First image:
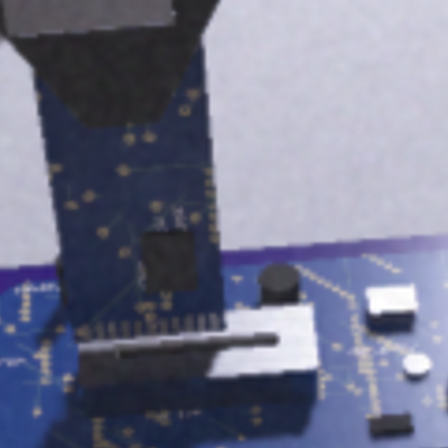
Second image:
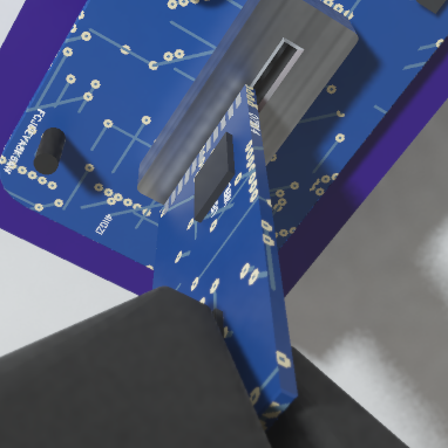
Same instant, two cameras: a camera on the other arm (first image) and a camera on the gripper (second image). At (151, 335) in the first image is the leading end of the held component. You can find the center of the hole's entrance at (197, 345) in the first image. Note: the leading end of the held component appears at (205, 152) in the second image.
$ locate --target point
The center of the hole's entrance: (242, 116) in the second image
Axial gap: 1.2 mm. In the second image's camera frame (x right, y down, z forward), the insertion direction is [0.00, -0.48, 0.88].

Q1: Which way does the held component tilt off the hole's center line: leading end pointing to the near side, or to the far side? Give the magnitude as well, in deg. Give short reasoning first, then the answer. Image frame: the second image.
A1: Leading end at (205, 152)
30 mm back along its center line: (205, 264)
If it were straight, that would be at (209, 267)
The difference has a component of 2.8 px to the near side
At about 7.13 px/mm, that's 2.8 / 7.13 = 0.4 mm
Its rear end leans asin(0.4 / 30) = 1° that way, so its leading end points to the far side
Final answer: Far side, 1 degree

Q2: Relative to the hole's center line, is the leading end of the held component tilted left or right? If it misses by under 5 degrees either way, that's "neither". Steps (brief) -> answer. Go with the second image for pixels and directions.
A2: Leading end at (205, 152)
30 mm back along its center line: (205, 264)
If it were straight, that would be at (209, 267)
The difference has a component of 3.9 px left
At about 8.6 px/mm, that's 3.9 / 8.6 = 0.5 mm
Its rear end leans asin(0.5 / 30) = 1° that way, so its leading end points right
Final answer: neither

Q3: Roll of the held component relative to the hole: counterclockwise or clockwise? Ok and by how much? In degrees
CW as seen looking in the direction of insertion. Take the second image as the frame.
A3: Counterclockwise, 1 degree

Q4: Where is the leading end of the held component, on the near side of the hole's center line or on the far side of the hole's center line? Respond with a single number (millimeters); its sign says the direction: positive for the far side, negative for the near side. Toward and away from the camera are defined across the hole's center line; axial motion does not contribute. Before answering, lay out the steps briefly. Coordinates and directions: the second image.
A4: The second image: leading end at (205, 152), hole at (242, 116)
The first image: leading end at (151, 335), hole at (197, 345)
Let g be the gap along the axis, d the offset away from the second image's camera, and s the offset to the right in the second image
s ≈ -5.8 mm
In the second image it looks 4.4 mm out along the axis: 0.41 g + 0.91 d + 0.05 s = 4.4
In the first image it looks 2.3 mm out along the axis: 0.73 g - 0.4 d - 0.55 s = 2.3
Solving: g = 1.3 mm, d = 4.6 mm
Final answer: 4.6
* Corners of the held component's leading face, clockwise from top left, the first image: (74, 338), (226, 325), (227, 331), (74, 344)
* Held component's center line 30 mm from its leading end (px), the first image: (133, 183)
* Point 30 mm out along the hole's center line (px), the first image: (182, 197)
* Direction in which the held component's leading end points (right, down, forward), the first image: [0.01, 0.72, 0.69]
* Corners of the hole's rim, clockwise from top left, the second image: (284, 43), (298, 51), (203, 184), (191, 177)
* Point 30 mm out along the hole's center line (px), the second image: (257, 224)
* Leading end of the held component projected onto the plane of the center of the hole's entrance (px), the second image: (205, 148)
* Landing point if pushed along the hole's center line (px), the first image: (151, 340)
